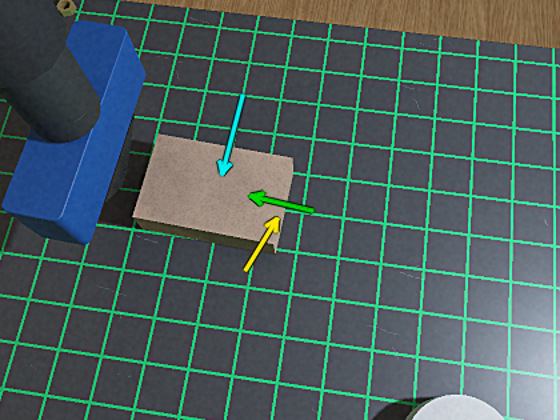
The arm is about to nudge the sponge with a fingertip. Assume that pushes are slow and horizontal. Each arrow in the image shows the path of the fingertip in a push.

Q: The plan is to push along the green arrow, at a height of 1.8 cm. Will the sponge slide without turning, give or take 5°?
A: Yes.
